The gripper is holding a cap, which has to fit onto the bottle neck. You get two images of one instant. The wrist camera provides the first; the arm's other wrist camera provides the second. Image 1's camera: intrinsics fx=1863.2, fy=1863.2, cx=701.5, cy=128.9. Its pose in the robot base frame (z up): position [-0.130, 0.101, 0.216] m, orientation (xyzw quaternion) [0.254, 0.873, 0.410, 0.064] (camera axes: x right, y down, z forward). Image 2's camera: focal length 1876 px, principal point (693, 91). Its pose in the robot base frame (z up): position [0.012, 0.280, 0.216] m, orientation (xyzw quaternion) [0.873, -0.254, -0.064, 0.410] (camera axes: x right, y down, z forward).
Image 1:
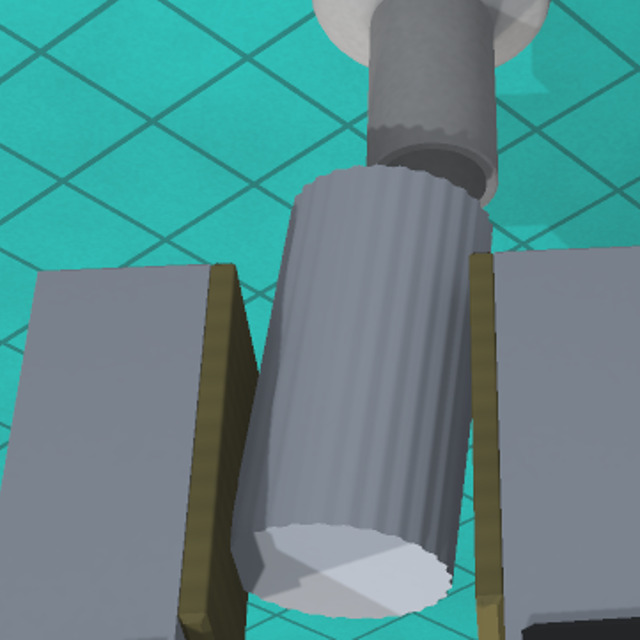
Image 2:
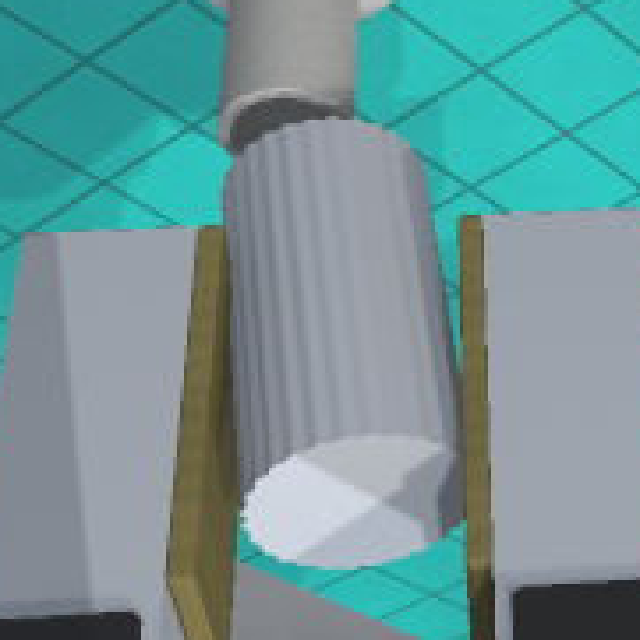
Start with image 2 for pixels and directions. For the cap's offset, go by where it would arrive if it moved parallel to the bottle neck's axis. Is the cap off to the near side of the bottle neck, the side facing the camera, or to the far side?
far
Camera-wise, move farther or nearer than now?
Nearer
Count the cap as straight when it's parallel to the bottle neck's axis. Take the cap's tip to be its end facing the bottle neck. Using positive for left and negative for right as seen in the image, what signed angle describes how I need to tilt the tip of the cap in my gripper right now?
-6°
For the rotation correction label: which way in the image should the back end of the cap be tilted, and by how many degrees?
Left, 6°
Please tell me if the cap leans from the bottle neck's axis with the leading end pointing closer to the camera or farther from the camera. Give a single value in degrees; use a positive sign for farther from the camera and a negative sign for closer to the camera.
5
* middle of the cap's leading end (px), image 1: (392, 223)
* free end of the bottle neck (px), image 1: (432, 184)
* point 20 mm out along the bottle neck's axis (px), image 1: (433, 397)
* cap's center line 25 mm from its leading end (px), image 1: (346, 523)
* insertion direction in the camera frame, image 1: [-0.10, -0.75, 0.65]
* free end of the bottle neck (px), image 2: (286, 134)
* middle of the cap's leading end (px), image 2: (324, 188)
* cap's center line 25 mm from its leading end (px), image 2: (356, 458)
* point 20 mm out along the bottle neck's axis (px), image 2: (273, 351)
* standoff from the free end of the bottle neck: 4.7 mm
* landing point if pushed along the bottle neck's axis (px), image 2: (326, 141)
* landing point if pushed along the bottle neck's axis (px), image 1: (393, 177)
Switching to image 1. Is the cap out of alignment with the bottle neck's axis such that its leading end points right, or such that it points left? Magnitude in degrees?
right, 7 degrees
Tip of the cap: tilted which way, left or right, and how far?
7° to the right
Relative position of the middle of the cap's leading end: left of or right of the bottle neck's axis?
left
